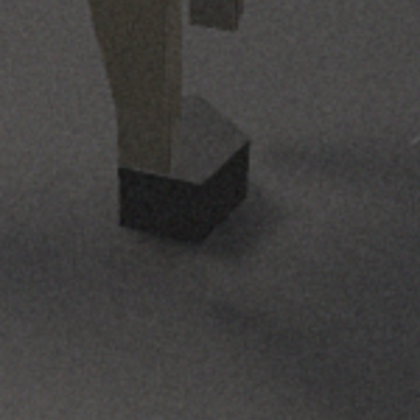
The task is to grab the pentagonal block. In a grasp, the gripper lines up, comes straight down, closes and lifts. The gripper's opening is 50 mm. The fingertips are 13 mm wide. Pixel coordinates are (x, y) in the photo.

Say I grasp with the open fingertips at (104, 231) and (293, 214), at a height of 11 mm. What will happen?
It slips out as the fingers close.
